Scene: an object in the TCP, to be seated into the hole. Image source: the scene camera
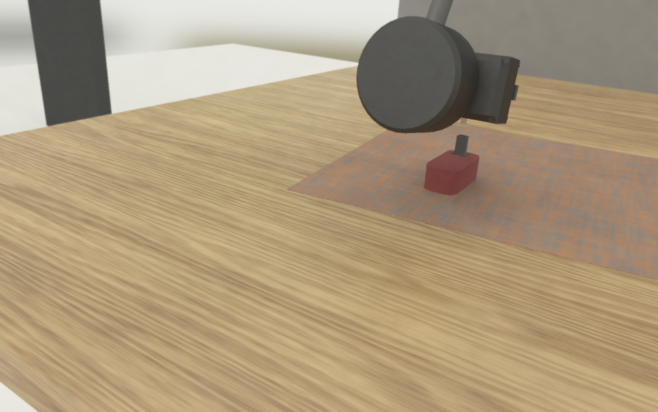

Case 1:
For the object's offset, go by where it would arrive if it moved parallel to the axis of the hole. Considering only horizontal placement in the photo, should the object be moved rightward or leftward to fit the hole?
It should be moved rightward.

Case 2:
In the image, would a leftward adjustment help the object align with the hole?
No
